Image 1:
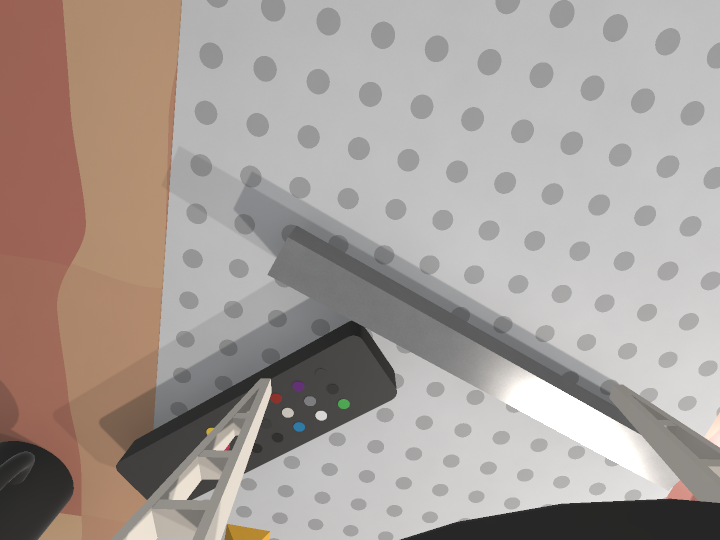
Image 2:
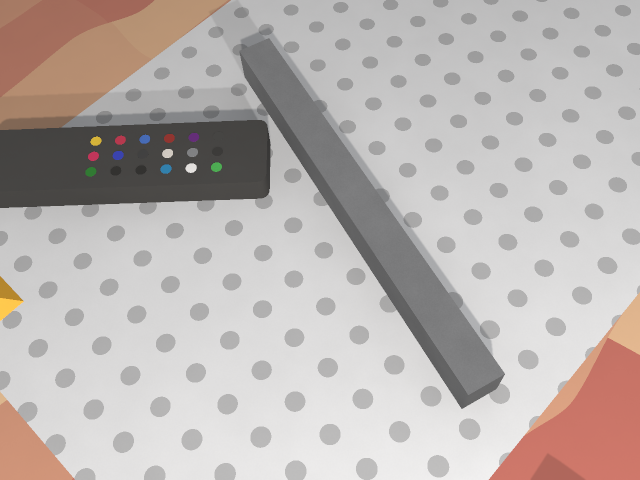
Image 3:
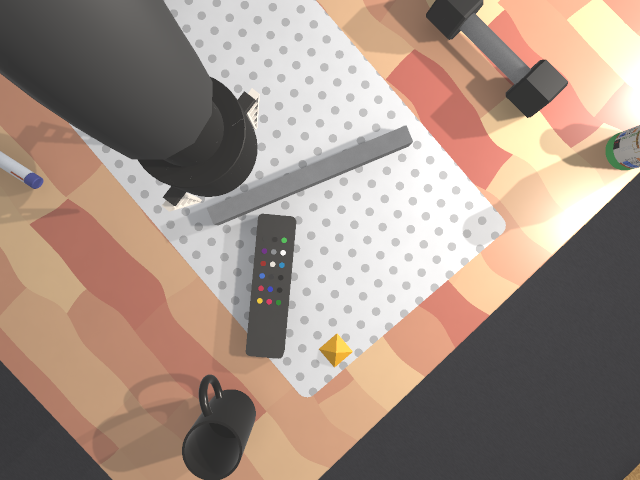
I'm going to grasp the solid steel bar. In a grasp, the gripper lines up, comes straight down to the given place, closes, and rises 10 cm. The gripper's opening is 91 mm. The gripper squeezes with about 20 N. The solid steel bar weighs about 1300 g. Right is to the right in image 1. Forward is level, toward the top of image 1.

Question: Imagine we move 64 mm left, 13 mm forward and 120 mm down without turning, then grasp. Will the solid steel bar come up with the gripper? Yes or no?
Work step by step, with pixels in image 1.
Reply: Open fingertips: (200, 233) and (367, 235)
Their height above the table: 6 mm
Way in: clear.
The fingers overlap it by 21 mm from their tips.
They only catch its edge, so the first finger pushes it aside.
Answer: No

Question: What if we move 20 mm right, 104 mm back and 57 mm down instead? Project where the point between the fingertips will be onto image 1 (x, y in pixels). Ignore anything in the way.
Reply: (447, 498)

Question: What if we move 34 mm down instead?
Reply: (423, 329)
